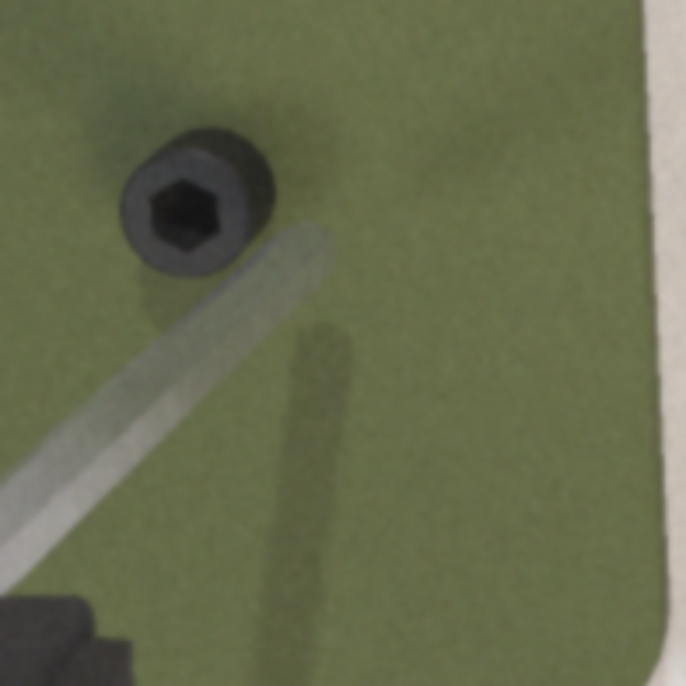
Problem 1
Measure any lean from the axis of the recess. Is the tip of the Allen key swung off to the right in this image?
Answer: Yes.
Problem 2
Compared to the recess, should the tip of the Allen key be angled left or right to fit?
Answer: Left.
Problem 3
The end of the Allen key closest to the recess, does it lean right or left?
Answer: It leans right.
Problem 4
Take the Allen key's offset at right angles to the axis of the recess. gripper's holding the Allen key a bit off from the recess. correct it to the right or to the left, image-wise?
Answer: to the left
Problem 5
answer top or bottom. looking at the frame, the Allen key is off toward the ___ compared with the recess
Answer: bottom
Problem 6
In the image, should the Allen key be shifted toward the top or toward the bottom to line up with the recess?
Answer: Toward the top
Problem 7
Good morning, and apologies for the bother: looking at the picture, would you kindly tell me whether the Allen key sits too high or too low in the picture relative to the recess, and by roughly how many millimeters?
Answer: Too low, by 1.8 mm
